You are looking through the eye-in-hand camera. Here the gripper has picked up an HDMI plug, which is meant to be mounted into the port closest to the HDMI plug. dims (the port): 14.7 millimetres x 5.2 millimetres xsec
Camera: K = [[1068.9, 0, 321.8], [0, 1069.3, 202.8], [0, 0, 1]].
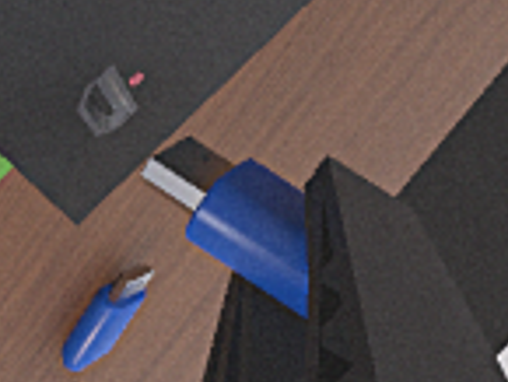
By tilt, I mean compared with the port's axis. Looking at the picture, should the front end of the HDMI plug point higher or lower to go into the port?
higher
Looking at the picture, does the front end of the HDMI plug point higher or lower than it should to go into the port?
lower
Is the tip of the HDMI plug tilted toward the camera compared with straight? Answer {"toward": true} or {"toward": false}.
{"toward": true}
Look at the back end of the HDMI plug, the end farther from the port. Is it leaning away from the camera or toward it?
Away
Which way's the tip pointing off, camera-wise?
Toward the camera.
